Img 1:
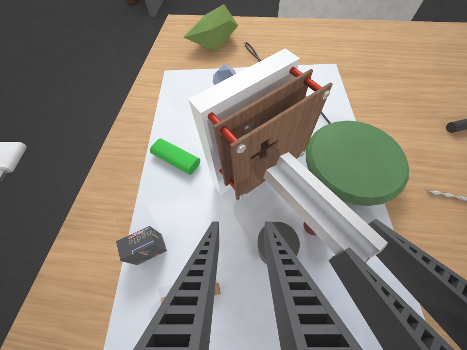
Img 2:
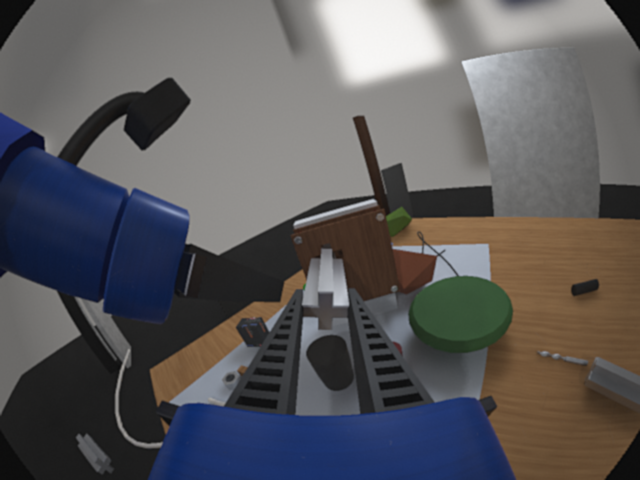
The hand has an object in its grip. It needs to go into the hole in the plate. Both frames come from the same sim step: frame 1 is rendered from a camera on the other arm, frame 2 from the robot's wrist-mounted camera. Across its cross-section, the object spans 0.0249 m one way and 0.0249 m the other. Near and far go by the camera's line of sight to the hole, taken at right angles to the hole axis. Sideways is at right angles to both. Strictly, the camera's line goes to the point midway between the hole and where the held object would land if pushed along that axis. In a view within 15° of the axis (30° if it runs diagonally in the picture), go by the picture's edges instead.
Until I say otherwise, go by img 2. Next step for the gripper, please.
Tilt the object's rear end 3° away from the viewer, pivoting on its tip. Turn it 17° anticlockwise, as seen from its rear end. Move the object 2.4 mm to the right and 1.6 mm away from the viewer. Then guide it straight in.
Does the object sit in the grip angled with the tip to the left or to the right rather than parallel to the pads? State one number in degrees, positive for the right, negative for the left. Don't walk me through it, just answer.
2
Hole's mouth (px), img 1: [264, 151]
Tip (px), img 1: [277, 166]
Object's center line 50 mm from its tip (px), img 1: [335, 223]
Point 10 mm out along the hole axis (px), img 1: [273, 160]
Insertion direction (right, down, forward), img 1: [-0.59, -0.70, 0.40]
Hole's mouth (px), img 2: [329, 257]
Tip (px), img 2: [326, 263]
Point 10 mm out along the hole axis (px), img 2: [329, 261]
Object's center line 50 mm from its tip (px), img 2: [325, 292]
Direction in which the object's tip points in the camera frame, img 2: [0.03, -0.27, 0.96]
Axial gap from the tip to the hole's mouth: 16.0 mm
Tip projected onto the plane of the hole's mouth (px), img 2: [326, 255]
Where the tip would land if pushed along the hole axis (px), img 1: [262, 150]
